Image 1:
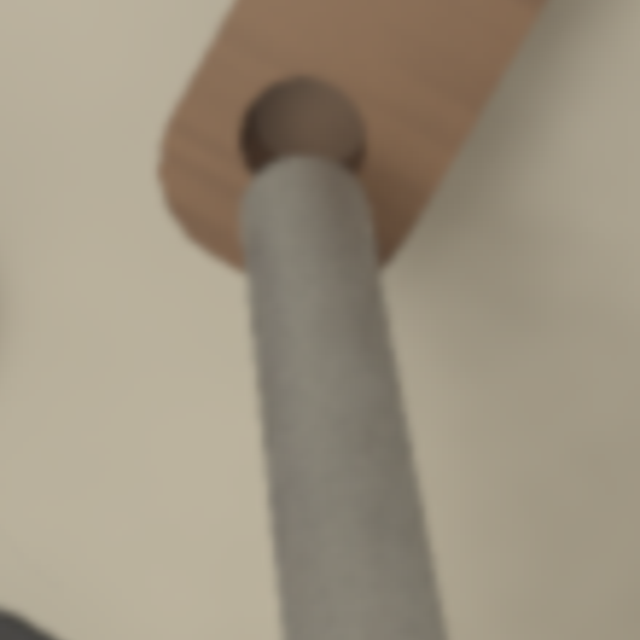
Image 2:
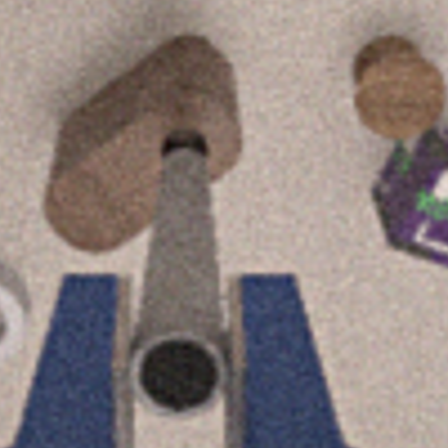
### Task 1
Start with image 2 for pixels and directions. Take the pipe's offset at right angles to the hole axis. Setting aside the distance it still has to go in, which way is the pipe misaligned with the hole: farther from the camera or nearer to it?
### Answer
Nearer
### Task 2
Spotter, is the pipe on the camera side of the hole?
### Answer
Yes
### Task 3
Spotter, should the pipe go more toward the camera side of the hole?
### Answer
No
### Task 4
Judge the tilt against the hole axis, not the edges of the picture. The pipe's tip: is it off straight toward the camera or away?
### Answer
Away, by 18.6°.
